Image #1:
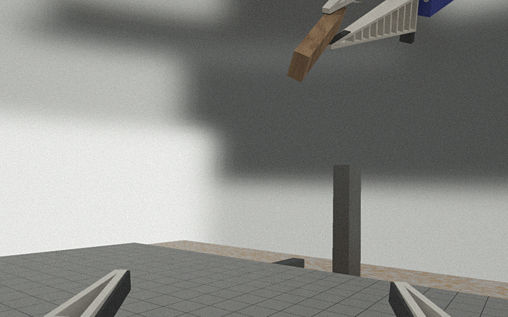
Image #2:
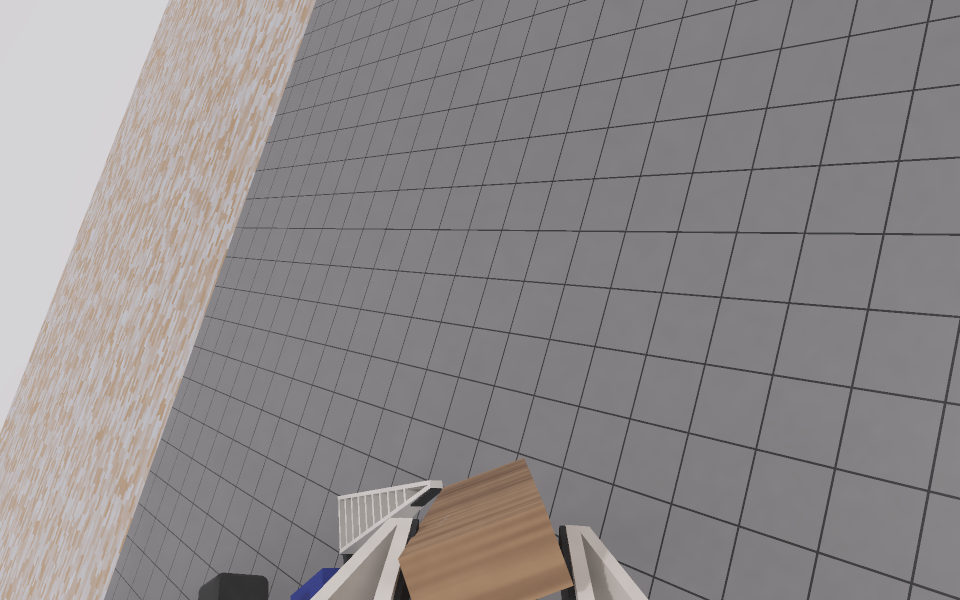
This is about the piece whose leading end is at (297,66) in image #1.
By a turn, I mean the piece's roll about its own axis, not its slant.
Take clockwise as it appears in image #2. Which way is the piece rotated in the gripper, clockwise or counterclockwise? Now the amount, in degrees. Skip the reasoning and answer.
Counterclockwise, 22°
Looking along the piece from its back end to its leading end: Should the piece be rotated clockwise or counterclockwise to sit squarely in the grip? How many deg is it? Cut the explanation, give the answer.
Clockwise, 22°
